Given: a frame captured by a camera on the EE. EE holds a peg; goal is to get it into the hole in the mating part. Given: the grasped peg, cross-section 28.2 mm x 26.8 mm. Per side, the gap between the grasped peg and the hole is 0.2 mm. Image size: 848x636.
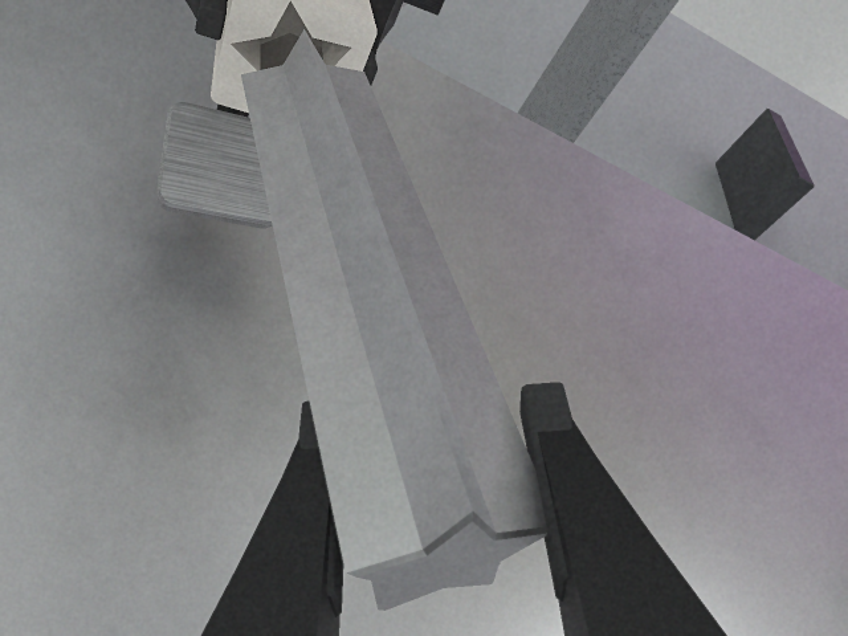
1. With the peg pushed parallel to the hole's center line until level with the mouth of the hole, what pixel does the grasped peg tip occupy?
[301, 63]
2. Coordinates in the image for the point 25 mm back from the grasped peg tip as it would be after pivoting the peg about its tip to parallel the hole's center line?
[308, 148]
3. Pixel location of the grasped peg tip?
[303, 89]
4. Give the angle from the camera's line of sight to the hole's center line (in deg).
26
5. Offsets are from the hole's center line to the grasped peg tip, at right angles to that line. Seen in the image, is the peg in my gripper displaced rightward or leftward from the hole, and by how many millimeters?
Rightward, 2 mm
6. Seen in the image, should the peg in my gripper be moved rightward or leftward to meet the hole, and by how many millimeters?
Leftward, 2 mm
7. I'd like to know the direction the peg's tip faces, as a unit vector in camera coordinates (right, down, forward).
[-0.27, -0.74, 0.61]
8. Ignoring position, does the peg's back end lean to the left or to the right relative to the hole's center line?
Right
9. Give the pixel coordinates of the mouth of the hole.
[292, 64]
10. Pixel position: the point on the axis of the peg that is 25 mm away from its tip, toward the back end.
[323, 152]
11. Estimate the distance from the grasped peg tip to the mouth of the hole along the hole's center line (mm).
13
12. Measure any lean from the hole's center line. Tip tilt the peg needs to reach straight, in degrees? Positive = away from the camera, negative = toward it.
+3°
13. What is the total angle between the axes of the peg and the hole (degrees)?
8
